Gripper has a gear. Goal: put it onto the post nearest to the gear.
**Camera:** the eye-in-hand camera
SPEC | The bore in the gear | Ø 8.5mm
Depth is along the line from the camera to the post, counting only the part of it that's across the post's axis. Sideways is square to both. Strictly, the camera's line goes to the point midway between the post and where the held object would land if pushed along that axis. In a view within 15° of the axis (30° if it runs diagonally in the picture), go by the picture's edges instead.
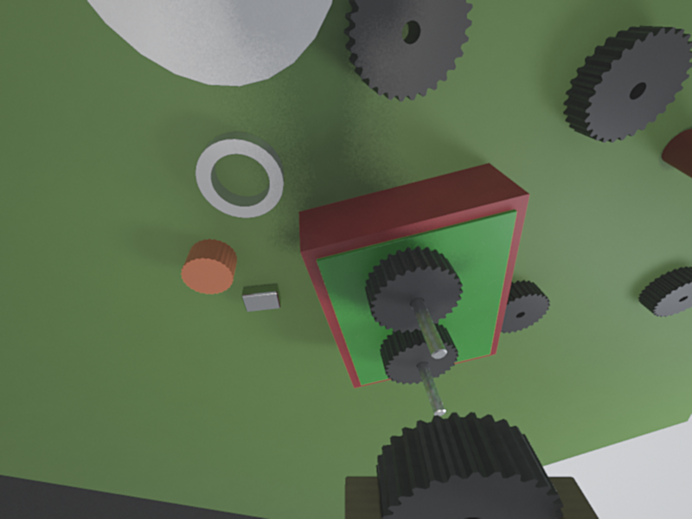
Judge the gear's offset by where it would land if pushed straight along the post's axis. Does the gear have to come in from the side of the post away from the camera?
No
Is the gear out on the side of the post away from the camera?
No
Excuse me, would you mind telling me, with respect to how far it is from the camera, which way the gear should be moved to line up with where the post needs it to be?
Farther from the camera
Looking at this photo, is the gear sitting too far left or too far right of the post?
It's sitting too far left.
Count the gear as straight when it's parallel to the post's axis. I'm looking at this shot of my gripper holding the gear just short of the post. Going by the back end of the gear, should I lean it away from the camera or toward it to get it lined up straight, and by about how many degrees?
Away from the camera, 15°
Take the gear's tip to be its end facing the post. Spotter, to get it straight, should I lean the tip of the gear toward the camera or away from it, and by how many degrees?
Toward the camera, 15°
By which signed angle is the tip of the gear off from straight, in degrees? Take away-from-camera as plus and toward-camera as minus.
+15°
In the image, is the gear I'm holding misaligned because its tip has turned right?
Yes
